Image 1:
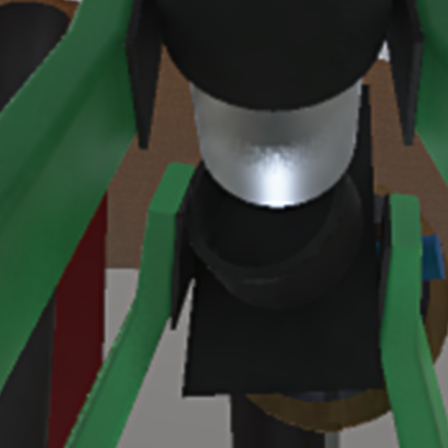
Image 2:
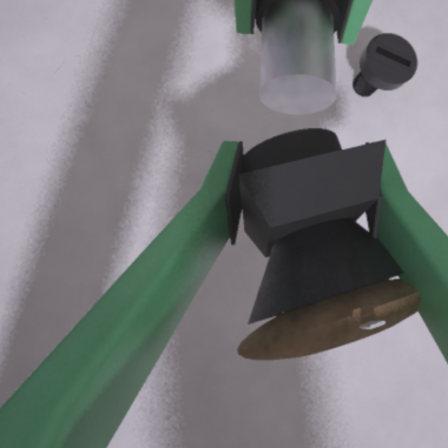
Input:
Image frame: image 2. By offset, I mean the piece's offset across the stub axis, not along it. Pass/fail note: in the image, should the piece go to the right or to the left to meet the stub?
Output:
To the right
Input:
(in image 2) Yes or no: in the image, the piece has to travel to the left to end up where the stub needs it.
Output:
No
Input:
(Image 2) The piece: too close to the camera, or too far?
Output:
Too close
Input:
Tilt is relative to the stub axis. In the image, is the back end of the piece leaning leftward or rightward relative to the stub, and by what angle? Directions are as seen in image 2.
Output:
Rightward, 16.3°
